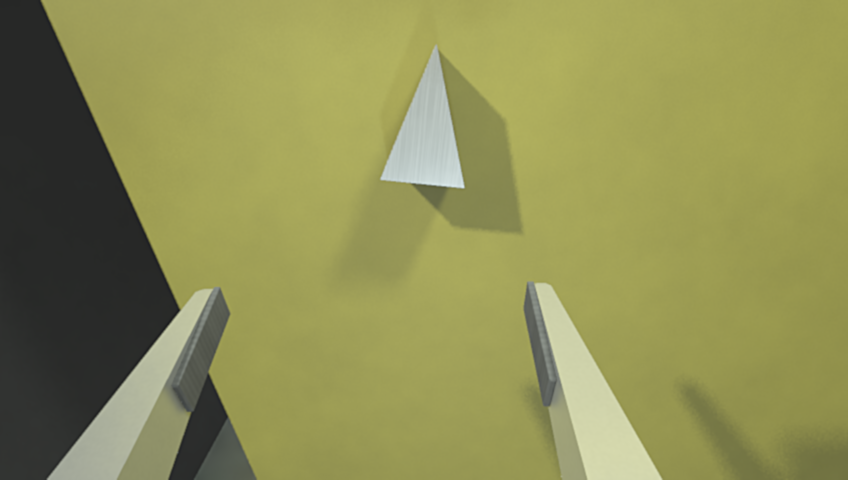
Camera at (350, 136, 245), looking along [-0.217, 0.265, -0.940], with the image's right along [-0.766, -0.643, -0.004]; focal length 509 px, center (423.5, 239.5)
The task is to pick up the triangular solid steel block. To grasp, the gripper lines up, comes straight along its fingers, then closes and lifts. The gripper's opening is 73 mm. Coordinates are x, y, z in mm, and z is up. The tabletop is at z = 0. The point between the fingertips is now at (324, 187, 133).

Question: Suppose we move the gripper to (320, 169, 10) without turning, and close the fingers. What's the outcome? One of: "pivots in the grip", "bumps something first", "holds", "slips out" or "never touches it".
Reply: holds

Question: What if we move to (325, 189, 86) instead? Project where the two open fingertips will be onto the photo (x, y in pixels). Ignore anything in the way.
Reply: (274, 238) and (494, 233)

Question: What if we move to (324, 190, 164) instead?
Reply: (158, 382) and (544, 376)
